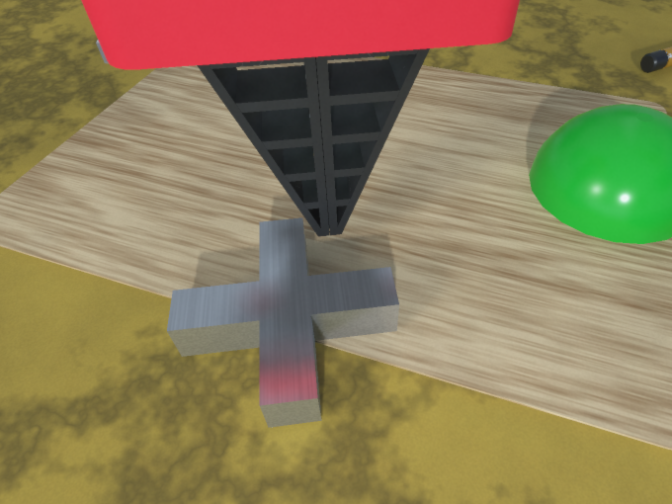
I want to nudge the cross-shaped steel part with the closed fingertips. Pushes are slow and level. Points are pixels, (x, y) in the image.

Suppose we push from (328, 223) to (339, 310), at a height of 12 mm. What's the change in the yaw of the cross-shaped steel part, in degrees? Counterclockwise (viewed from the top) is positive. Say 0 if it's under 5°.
-23
